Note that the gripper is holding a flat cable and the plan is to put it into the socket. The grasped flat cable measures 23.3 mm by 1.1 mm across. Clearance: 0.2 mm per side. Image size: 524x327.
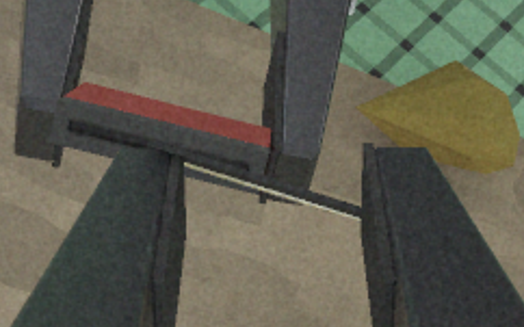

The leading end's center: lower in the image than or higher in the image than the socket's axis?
lower
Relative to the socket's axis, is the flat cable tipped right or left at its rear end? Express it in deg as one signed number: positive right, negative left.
-2
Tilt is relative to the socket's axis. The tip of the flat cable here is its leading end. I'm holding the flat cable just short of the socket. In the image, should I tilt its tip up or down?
Up
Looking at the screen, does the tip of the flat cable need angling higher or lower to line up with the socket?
Higher
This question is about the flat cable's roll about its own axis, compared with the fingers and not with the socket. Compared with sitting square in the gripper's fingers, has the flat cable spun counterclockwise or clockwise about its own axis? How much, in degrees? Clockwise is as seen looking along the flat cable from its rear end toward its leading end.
clockwise, 18°
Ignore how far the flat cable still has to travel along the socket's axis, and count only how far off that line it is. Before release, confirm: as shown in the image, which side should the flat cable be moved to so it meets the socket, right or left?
Left
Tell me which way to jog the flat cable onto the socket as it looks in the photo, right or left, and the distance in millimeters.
Left, 14.4 millimeters
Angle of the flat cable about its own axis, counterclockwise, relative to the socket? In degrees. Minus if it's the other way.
-3
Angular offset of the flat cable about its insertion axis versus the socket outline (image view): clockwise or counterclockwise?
clockwise
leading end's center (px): [269, 189]
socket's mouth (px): [158, 147]
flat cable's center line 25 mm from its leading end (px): [258, 178]
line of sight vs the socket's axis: 10°
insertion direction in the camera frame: [0.03, -0.20, 0.98]
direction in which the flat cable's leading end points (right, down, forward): [0.06, 0.02, 1.00]
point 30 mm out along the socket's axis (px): [131, 189]
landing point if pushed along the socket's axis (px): [270, 177]
